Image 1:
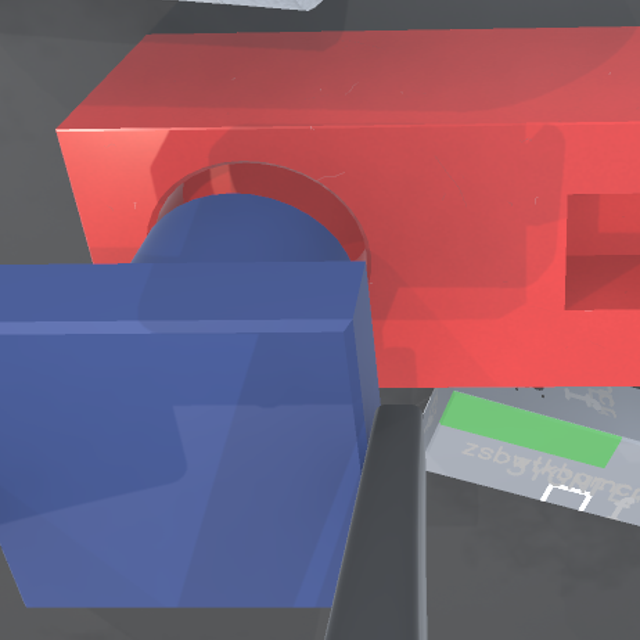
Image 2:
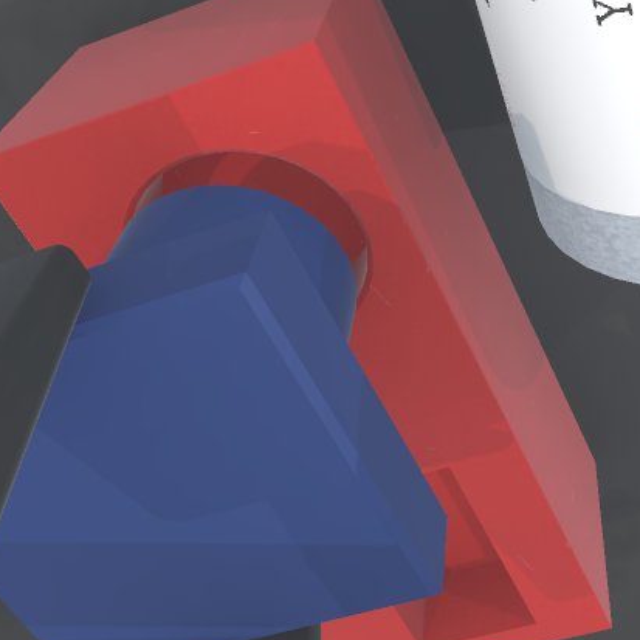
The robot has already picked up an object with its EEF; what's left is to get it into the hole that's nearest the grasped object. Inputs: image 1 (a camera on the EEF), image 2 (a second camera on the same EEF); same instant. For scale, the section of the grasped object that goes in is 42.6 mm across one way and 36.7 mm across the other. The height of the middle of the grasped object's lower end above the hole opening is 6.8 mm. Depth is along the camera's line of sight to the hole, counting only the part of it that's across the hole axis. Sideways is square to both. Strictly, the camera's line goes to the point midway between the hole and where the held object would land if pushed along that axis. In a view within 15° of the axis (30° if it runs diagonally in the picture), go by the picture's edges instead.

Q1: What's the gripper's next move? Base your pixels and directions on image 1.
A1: It's lined up and straight, so slide it straight in.
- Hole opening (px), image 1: [259, 257]
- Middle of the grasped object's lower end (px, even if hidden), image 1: [249, 282]
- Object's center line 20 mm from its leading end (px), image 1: [214, 368]
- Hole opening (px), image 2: [248, 256]
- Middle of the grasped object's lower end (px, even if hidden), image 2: [236, 284]
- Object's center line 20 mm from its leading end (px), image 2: [198, 381]
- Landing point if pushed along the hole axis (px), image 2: [247, 257]
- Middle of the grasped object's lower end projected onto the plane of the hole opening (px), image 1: [259, 258]
